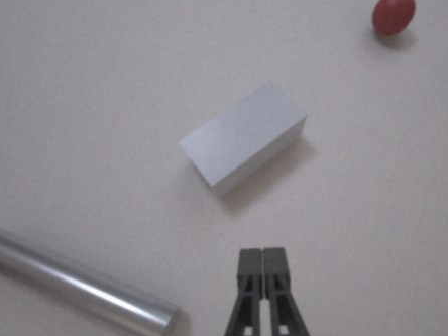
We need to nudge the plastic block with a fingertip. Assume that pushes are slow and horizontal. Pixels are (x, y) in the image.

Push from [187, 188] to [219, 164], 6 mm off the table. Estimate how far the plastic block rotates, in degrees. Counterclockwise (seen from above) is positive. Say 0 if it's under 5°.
0
